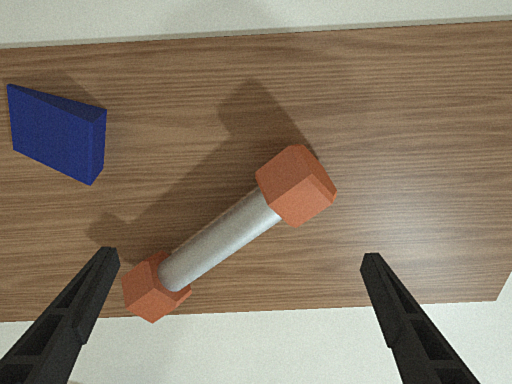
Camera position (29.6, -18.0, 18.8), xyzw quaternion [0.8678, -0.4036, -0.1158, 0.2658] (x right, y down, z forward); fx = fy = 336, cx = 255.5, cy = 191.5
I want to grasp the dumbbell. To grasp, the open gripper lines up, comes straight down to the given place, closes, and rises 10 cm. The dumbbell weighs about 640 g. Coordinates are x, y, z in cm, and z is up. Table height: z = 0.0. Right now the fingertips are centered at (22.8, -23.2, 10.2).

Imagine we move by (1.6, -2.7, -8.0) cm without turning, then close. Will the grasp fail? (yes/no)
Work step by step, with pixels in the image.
Open fingertips: (224, 160) and (376, 165)
Their height above the table: 2.2 cm
Way in: clear.
The fingers overlap it by 1.7 cm from their tips.
They meet a corner or a slope.
That's too steep for friction to hold.
Answer: yes

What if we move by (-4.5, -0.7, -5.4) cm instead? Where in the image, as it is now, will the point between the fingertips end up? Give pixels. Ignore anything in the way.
(203, 239)

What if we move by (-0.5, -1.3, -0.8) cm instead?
(260, 266)

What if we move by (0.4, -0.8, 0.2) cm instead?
(266, 266)

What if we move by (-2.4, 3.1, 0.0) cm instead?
(129, 255)
